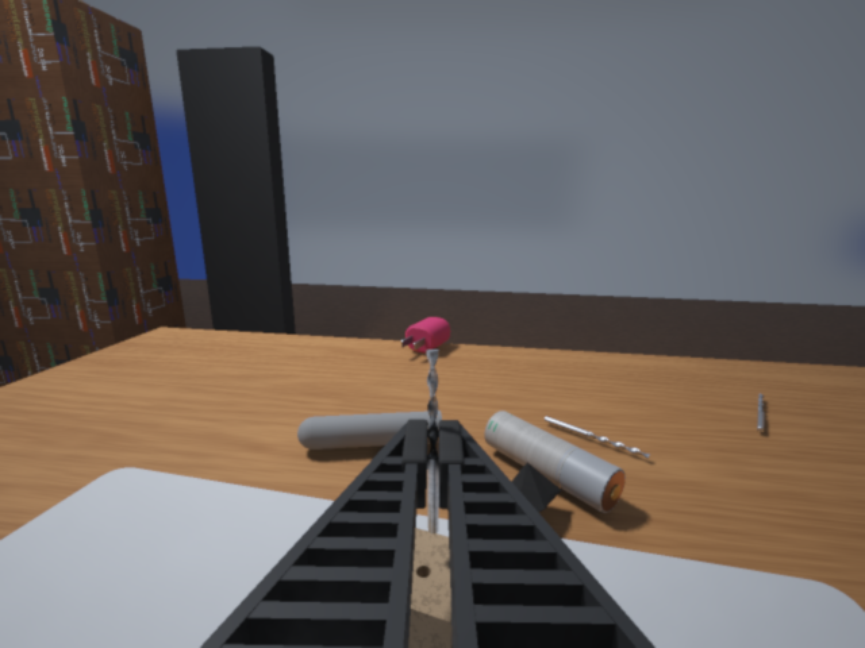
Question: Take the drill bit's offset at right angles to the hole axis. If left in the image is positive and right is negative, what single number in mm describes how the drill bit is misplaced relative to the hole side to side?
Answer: -3 mm
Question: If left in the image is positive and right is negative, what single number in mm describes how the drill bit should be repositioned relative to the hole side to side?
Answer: +3 mm
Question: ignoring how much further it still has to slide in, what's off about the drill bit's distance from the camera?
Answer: it's too far
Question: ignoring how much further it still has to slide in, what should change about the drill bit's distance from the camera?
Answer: make it closer
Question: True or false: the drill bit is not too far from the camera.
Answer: False
